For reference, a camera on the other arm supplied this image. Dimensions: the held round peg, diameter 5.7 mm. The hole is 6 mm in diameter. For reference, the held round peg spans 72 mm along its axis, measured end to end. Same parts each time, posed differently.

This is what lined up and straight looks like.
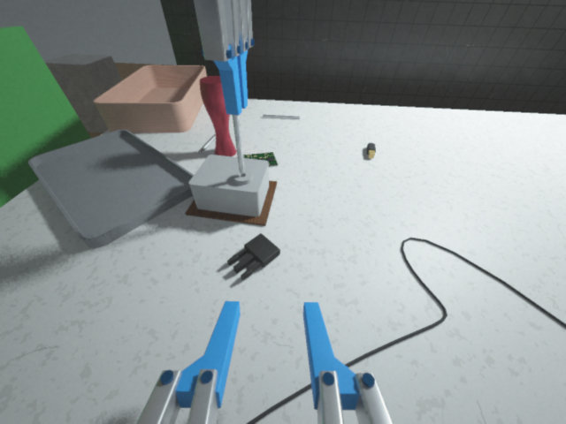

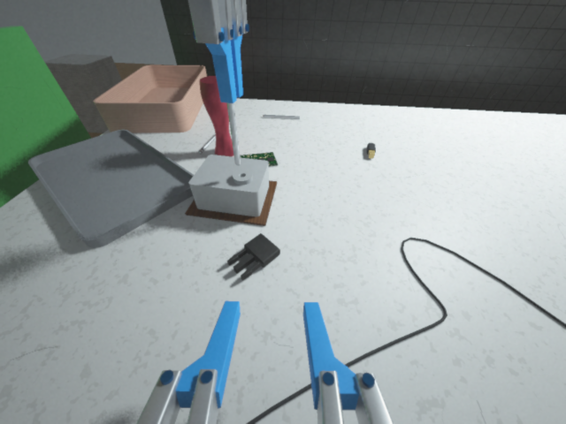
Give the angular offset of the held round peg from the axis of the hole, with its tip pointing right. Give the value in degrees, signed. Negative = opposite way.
0
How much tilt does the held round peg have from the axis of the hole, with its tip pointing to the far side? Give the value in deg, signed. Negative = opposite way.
0
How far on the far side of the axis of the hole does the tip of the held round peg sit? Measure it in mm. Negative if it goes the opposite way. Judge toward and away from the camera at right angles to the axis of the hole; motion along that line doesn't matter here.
3
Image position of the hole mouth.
(242, 175)
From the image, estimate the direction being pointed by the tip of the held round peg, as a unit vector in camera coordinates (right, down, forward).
[-0.02, 0.71, 0.71]

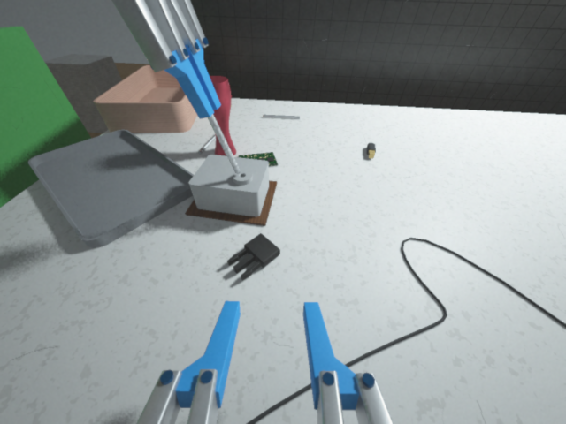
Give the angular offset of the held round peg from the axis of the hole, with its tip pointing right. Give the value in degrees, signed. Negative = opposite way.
17
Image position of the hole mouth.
(242, 175)
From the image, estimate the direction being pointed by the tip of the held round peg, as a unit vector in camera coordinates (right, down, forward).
[0.27, 0.68, 0.68]

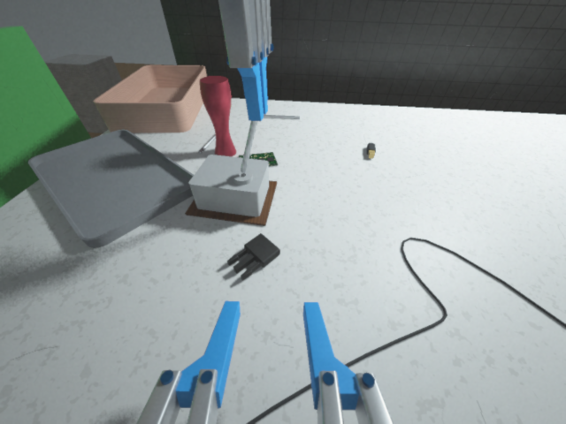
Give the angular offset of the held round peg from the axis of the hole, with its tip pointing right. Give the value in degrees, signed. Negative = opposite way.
-15
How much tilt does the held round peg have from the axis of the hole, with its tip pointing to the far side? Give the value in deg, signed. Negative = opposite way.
8
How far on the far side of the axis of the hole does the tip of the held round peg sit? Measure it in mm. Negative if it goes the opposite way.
1
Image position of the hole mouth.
(242, 175)
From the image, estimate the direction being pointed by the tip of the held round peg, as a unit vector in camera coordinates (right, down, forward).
[-0.29, 0.61, 0.73]

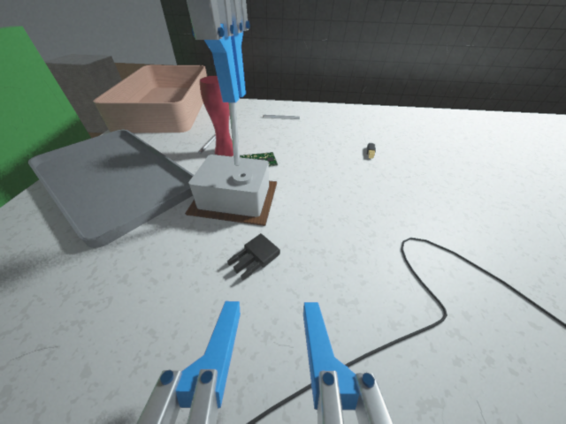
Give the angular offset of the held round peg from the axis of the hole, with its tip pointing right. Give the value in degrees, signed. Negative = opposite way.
-2
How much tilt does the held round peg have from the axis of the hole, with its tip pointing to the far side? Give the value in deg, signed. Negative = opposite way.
2
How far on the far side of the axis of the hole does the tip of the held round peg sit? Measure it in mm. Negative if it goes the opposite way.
-1
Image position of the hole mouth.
(242, 175)
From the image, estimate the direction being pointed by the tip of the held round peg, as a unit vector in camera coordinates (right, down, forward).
[-0.07, 0.69, 0.72]

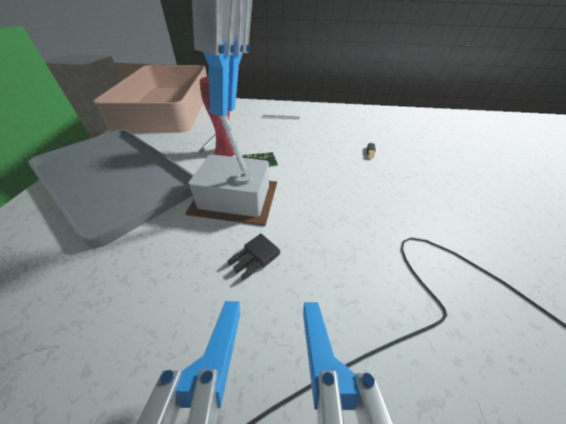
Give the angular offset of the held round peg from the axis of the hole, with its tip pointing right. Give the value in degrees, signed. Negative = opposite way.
12
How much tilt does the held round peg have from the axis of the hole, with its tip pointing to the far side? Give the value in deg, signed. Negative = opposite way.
5
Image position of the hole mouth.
(242, 175)
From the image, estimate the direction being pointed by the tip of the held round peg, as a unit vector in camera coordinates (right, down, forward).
[0.16, 0.61, 0.78]

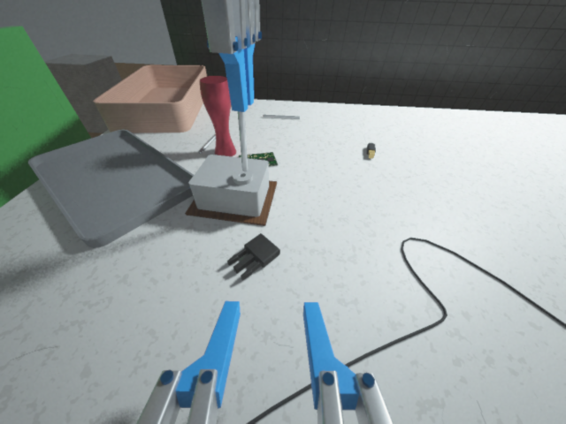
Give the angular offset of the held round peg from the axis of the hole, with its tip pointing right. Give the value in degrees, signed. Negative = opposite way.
-1
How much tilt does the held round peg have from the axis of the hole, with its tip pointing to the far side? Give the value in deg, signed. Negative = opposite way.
2
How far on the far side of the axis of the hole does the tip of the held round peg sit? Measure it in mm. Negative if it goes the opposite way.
-4
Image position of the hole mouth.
(242, 175)
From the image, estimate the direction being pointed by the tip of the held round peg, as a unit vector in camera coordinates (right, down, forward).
[-0.05, 0.68, 0.73]

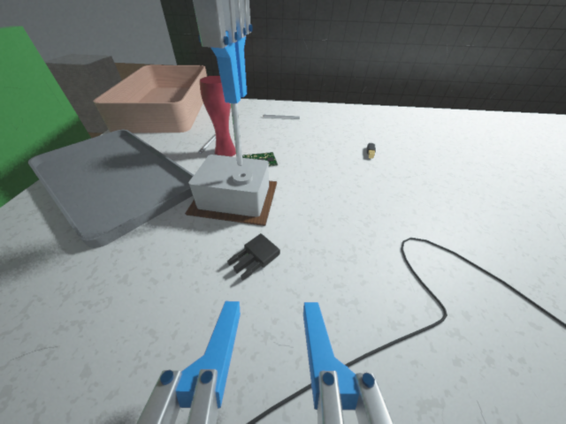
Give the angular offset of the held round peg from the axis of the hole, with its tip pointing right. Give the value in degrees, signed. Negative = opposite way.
-1
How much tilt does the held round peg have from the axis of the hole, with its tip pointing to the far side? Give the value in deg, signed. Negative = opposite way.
-2
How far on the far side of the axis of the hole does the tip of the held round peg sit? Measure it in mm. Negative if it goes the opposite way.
3
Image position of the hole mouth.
(242, 175)
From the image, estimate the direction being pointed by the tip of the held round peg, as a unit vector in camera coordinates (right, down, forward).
[-0.03, 0.74, 0.68]
